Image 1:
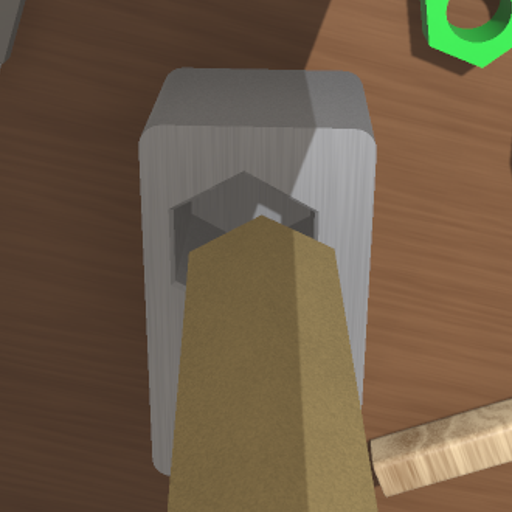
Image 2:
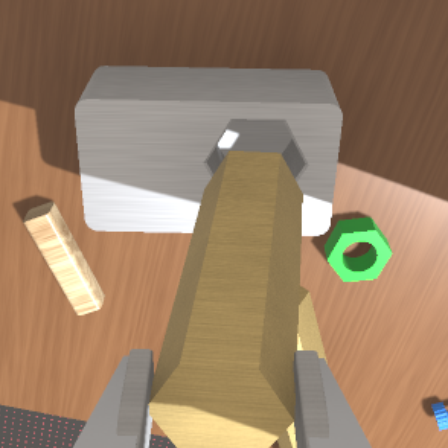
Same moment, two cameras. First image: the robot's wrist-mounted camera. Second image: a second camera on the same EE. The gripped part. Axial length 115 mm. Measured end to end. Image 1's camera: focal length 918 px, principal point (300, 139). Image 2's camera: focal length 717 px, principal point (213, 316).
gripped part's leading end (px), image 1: (262, 284)
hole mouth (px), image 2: (256, 164)
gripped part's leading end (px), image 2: (253, 191)
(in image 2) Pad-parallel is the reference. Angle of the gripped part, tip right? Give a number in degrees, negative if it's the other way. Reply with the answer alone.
6
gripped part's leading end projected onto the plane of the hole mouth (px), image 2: (252, 176)
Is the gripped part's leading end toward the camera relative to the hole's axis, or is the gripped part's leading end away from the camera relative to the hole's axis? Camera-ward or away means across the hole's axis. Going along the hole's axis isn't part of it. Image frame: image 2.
away
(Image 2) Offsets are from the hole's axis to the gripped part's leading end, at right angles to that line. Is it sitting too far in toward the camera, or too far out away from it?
Too far out away from it
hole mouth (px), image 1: (243, 249)
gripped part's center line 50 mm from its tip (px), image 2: (241, 266)
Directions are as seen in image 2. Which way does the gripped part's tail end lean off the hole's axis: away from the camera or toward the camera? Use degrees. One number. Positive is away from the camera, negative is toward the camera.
3
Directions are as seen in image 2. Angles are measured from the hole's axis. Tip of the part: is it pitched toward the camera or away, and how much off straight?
Toward, 3°
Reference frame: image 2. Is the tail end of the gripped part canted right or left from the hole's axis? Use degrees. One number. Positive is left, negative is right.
6
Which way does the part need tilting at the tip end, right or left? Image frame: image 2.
Left
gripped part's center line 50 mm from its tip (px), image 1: (269, 457)
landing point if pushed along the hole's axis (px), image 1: (264, 253)
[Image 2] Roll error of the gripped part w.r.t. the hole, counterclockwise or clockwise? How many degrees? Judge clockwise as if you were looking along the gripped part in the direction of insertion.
counterclockwise, 1°
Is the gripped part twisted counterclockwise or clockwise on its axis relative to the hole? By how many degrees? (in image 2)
counterclockwise, 1°
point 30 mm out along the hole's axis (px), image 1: (236, 319)
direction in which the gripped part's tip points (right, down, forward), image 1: [-0.06, -0.46, 0.89]
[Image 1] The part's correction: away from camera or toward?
Toward the camera.
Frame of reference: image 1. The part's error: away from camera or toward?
Away from the camera.
